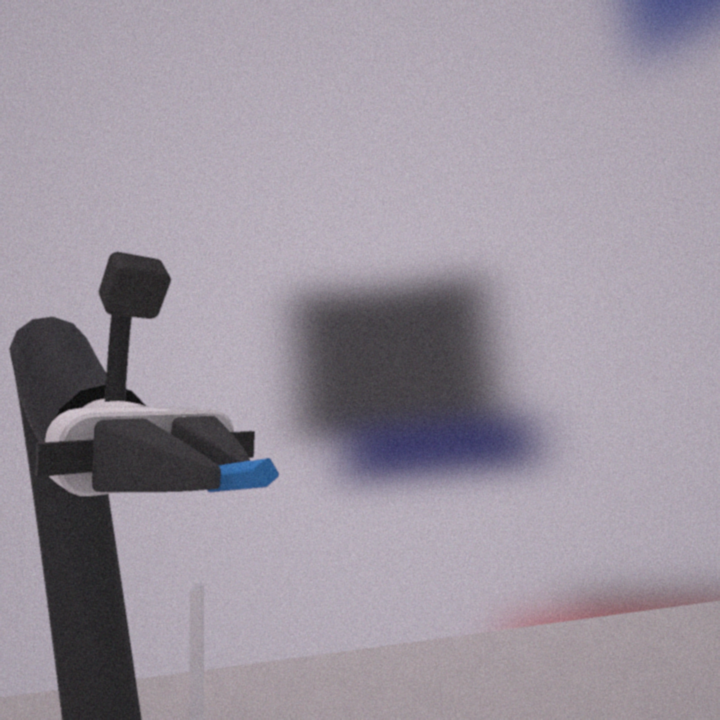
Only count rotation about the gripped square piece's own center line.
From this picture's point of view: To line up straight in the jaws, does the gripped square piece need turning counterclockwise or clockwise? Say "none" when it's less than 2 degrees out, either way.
clockwise
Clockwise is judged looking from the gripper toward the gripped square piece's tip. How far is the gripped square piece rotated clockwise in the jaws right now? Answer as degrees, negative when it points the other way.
+29.7
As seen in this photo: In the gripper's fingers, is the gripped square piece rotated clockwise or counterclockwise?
counterclockwise
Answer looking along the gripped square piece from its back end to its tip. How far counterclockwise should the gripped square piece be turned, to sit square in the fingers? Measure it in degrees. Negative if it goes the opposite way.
+29.7
